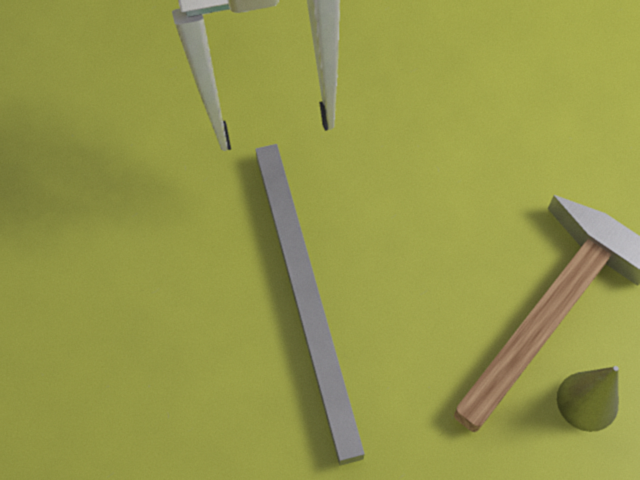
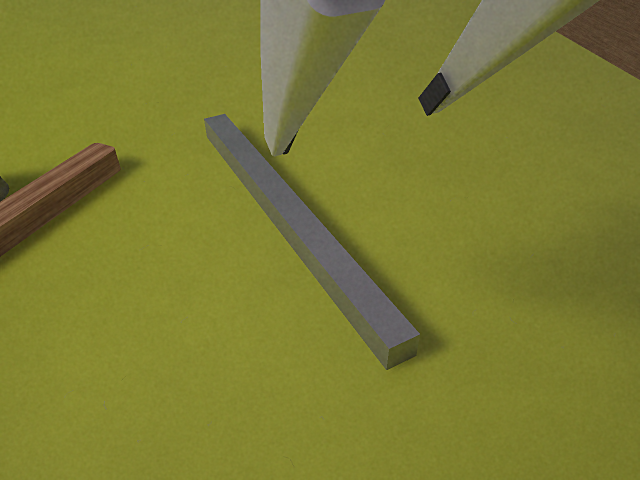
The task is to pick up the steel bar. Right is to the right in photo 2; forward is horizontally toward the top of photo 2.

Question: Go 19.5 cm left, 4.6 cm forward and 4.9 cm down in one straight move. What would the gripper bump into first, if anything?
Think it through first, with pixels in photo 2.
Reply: Path of the gripper's tip: (356, 124) to (2, 166)
Height above the table: 11.0 cm to 6.1 cm
Nothing is in the way.
Answer: Nothing
